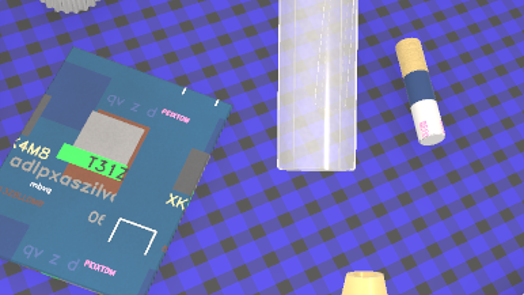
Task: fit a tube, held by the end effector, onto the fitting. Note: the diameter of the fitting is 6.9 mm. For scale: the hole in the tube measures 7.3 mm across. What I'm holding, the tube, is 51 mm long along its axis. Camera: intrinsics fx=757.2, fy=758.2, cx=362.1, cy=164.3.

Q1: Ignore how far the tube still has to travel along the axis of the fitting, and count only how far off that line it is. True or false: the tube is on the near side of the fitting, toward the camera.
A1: False
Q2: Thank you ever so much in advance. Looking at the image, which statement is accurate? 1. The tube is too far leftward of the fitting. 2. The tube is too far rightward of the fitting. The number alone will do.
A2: 1
